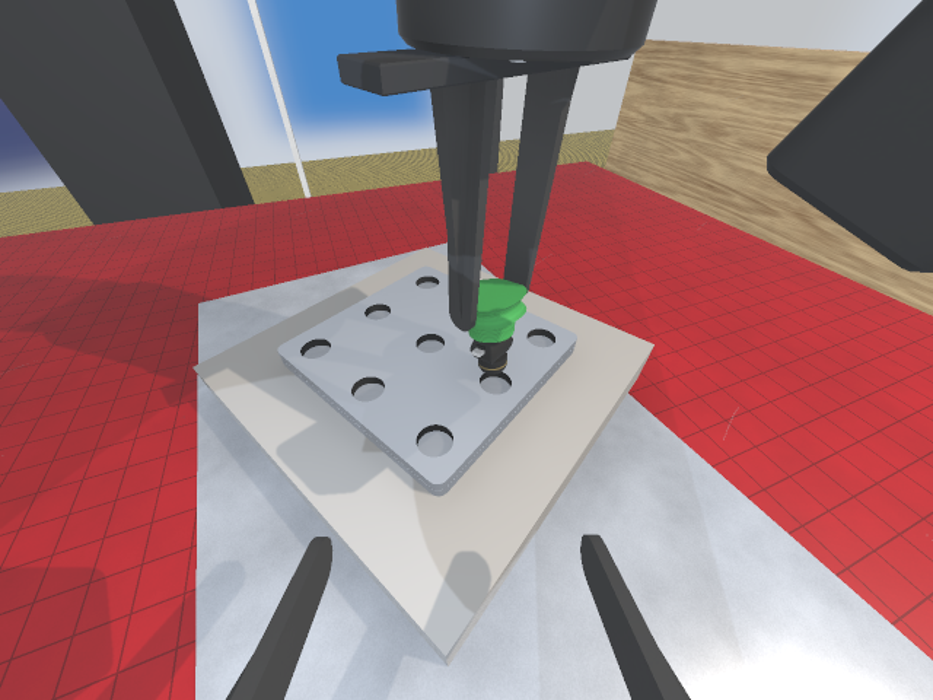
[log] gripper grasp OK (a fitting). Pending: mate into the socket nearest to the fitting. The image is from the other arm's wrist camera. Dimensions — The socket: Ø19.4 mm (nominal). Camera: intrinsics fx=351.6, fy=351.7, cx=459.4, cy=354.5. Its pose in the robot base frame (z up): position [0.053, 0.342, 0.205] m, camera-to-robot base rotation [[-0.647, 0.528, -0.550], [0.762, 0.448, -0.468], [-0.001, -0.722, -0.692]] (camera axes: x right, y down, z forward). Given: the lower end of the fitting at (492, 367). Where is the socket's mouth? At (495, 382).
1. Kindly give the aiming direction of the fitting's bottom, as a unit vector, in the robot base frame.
[0.07, 0.17, -0.98]
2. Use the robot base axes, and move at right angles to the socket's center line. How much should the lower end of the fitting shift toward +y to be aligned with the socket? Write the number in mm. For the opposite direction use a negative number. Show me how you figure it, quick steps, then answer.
Move to the right ≈ 2.4 mm, along [-0.53, 0.85, 0.00]
Move further from the camera ≈ -4.5 mm, along [-0.85, -0.53, 0.00]
y: 2.4 × 0.85 + -4.5 × -0.53 = 4.4 mm
=> 4.4
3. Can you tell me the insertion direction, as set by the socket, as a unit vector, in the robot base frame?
[0.00, 0.00, -1.00]
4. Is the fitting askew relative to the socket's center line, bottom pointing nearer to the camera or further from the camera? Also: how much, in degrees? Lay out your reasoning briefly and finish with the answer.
If it were straight, the fitting would be seen about 44° from end-on
It's seen about 53° from end-on
Its top leans 53 - 44 = 9° further from the camera, so its bottom points nearer to the camera
=> 9 degrees nearer
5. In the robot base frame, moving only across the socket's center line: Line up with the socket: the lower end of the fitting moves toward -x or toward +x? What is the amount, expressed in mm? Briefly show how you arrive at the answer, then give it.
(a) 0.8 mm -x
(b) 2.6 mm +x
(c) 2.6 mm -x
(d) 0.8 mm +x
Move to the right ≈ 2.4 mm, along [-0.53, 0.85, 0.00]
Move further from the camera ≈ -4.5 mm, along [-0.85, -0.53, 0.00]
x: 2.4 × -0.53 + -4.5 × -0.85 = 2.6 mm
=> b
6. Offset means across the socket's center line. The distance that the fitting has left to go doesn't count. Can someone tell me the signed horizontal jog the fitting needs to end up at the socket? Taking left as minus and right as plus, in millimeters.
+2.4 mm
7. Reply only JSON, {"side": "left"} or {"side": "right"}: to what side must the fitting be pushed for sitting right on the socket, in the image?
{"side": "right"}
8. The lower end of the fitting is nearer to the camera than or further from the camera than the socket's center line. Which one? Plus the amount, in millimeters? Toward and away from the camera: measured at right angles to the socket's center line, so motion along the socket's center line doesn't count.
4.5 mm further
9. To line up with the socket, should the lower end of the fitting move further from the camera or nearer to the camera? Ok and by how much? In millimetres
4.5 mm nearer
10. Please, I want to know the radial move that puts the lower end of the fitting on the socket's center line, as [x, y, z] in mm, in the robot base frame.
[2.5, 4.4, 0.0]
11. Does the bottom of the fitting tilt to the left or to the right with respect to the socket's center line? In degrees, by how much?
6 degrees right
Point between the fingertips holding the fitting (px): (489, 310)
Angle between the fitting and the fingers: 13 degrees
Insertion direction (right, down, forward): [0.00, 0.72, 0.69]
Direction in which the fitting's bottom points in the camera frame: [0.09, 0.82, 0.56]
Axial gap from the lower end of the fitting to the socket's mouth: 7.6 mm
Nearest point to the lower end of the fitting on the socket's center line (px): (496, 373)
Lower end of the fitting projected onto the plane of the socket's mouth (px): (491, 376)
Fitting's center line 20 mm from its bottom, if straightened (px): (495, 342)
